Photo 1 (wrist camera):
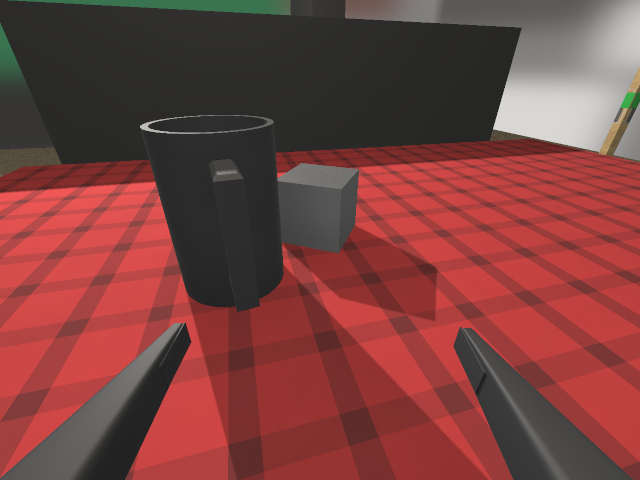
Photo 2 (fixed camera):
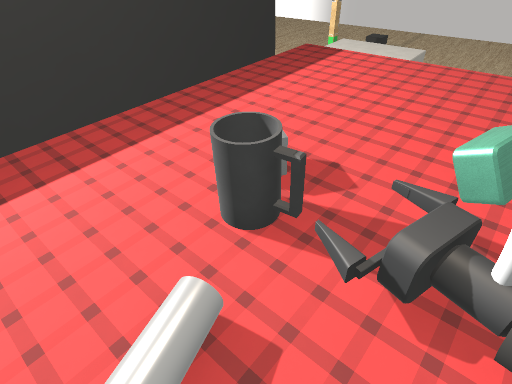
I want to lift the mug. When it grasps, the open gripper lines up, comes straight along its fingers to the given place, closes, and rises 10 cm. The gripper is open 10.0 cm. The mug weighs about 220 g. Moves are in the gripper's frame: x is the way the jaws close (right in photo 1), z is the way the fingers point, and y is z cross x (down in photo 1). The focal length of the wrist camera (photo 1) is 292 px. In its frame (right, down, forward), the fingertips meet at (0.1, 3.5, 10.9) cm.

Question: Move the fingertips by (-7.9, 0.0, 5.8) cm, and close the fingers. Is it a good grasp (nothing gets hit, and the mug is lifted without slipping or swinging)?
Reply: Yes.
